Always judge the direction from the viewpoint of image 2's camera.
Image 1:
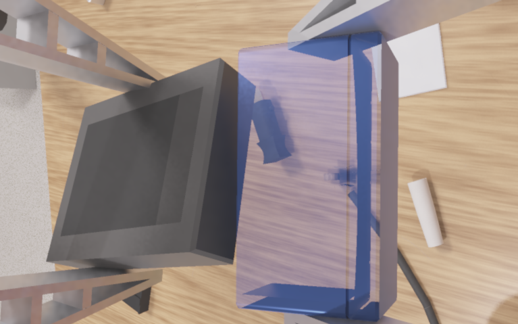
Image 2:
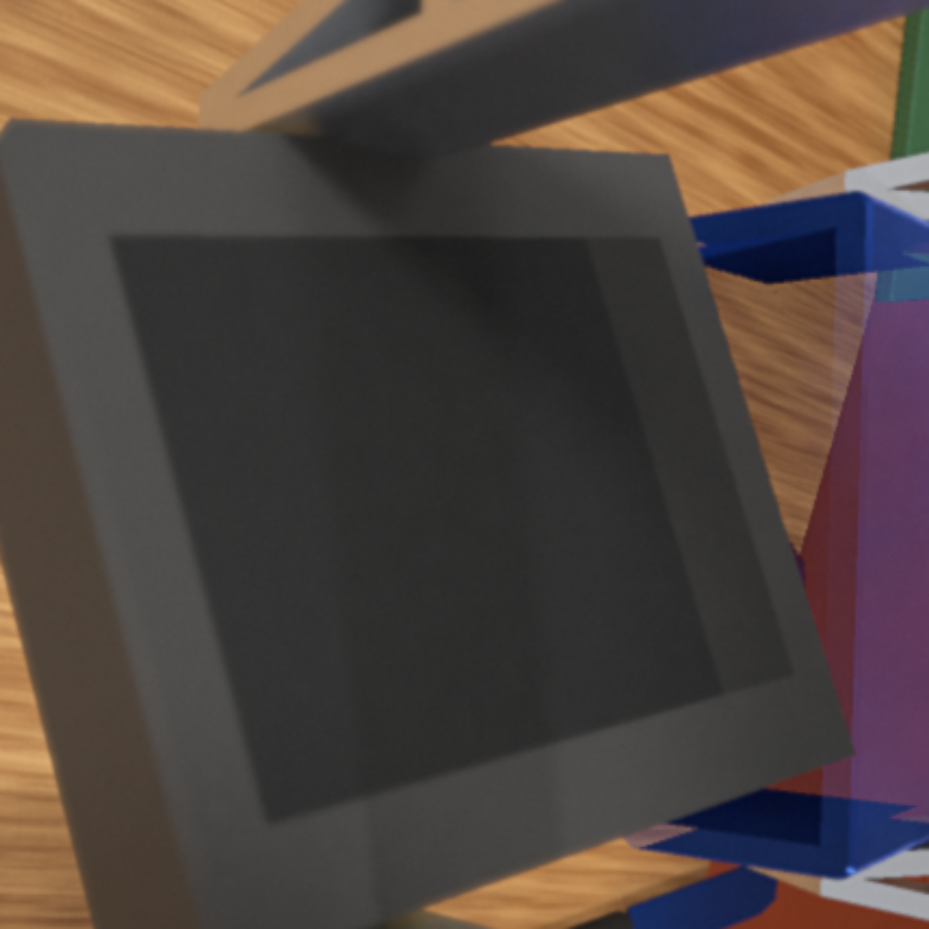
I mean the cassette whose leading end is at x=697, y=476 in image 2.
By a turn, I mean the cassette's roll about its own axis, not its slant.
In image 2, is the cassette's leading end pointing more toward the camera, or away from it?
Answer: Away
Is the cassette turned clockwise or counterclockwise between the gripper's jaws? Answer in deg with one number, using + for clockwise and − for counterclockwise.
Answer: -16
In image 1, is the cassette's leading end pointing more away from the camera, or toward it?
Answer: Toward
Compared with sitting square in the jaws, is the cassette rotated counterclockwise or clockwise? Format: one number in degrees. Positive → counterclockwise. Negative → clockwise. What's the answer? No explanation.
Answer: 16
